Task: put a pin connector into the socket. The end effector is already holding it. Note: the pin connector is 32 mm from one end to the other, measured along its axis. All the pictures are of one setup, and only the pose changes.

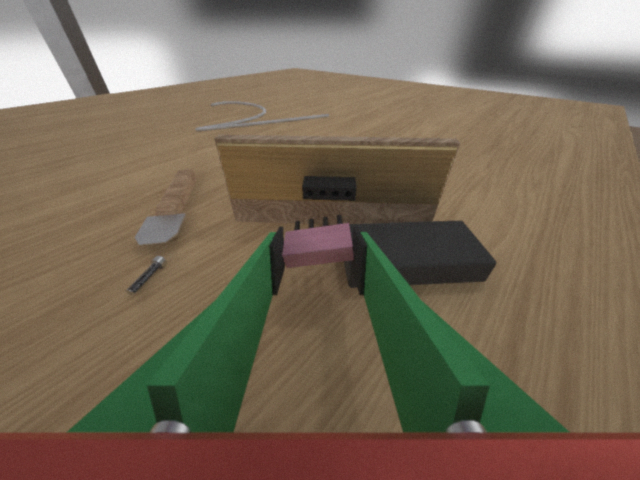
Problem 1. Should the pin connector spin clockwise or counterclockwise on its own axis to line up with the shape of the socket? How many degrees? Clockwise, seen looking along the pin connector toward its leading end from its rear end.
clockwise, 9.8°
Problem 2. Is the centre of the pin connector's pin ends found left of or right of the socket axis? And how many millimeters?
left, 5 mm
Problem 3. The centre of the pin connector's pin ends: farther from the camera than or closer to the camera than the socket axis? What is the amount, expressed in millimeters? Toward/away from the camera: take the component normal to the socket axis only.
farther, 4 mm
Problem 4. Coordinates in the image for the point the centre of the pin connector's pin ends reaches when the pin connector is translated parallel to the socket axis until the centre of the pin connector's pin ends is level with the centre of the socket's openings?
[320, 199]
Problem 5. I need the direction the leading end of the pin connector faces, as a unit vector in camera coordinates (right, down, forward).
[0.00, -0.61, 0.79]

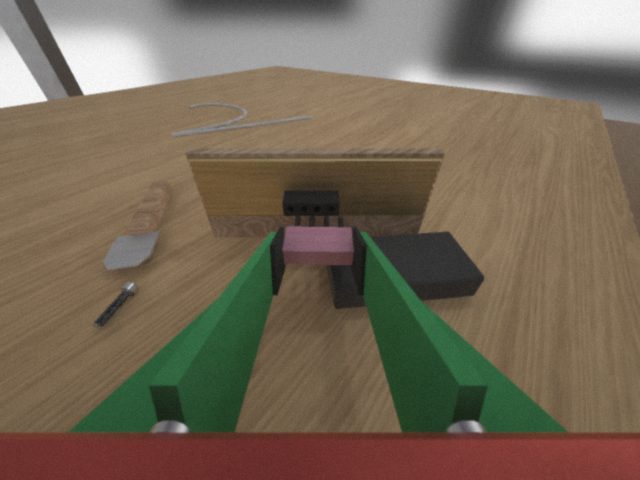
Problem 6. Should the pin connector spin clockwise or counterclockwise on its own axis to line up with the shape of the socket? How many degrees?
0.0°
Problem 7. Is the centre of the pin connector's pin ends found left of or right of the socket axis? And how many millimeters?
right, 5 mm
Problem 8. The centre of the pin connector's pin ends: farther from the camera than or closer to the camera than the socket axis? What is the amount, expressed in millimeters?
0 mm
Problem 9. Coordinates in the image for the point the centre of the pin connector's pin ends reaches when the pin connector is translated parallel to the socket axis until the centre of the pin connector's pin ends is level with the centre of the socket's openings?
[319, 209]
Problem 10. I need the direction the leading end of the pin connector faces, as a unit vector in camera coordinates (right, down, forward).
[0.02, -0.64, 0.76]

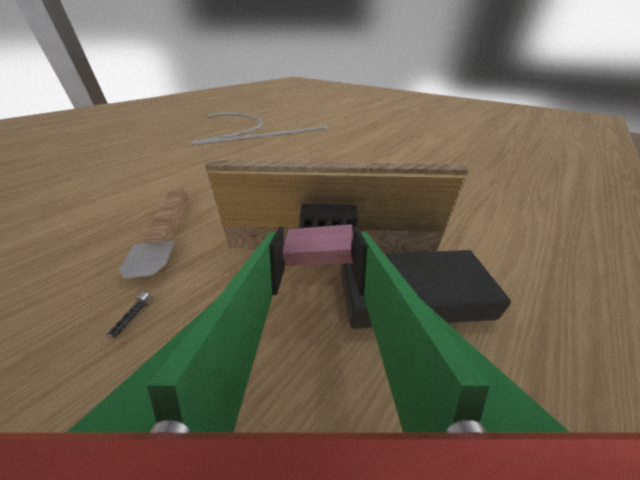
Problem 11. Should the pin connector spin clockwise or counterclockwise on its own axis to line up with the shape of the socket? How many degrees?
clockwise, 10.5°
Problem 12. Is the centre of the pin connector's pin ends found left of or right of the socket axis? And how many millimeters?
left, 3 mm
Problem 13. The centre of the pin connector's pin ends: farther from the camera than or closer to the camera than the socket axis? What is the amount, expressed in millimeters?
closer, 5 mm
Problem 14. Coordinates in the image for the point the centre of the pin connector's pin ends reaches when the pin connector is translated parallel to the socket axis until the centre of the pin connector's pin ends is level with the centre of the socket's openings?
[323, 217]
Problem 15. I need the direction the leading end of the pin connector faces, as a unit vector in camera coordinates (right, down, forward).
[0.11, -0.64, 0.76]

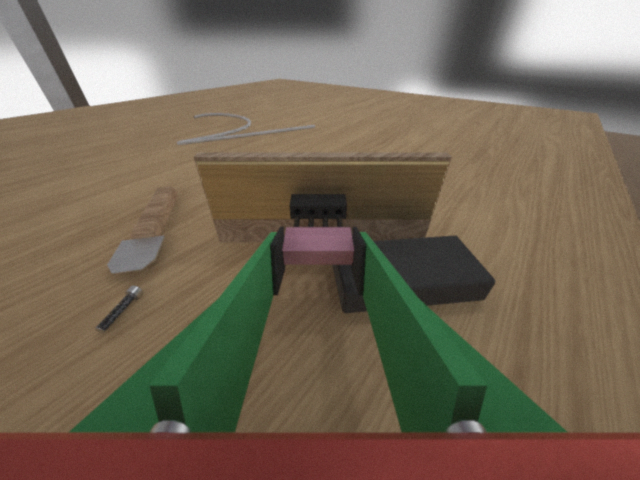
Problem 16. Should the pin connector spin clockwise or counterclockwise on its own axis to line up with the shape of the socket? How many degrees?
0.0°
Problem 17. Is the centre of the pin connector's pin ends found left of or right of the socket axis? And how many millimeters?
0 mm
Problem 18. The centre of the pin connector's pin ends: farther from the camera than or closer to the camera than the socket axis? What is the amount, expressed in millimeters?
0 mm
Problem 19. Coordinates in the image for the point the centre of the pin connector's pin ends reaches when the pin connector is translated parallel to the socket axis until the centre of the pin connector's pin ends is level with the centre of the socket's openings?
[318, 212]
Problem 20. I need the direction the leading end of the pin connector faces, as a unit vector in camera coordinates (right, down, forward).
[0.00, -0.61, 0.79]

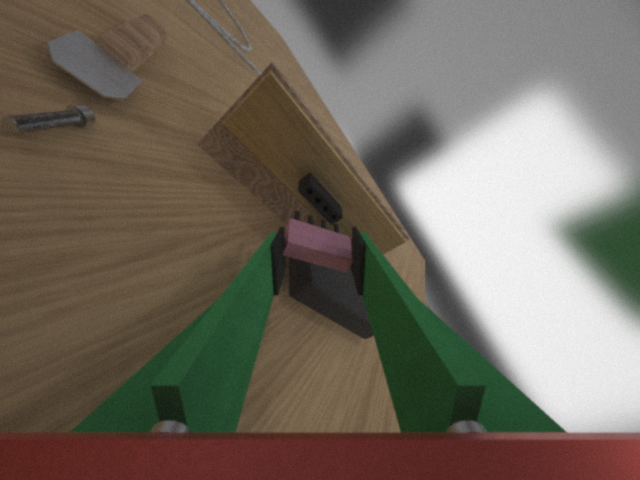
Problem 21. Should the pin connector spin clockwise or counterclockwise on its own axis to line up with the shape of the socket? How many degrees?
clockwise, 28.1°
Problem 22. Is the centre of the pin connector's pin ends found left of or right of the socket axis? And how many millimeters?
left, 3 mm
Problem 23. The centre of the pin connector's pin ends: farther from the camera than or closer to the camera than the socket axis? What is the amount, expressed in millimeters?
closer, 2 mm
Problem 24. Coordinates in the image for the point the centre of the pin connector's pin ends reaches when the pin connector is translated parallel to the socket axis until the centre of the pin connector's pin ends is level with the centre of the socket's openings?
[316, 203]
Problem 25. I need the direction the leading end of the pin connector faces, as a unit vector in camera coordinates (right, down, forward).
[-0.02, -0.61, 0.79]
